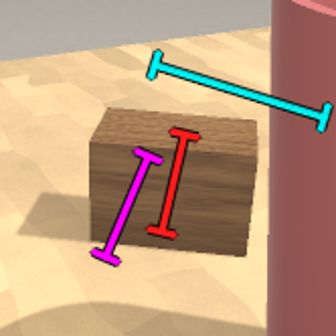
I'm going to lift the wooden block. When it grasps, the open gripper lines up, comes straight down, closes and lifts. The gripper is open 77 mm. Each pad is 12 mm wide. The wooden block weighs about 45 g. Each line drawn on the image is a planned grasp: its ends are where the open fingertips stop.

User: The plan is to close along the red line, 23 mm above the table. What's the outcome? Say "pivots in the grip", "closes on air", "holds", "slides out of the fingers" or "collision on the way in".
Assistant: holds
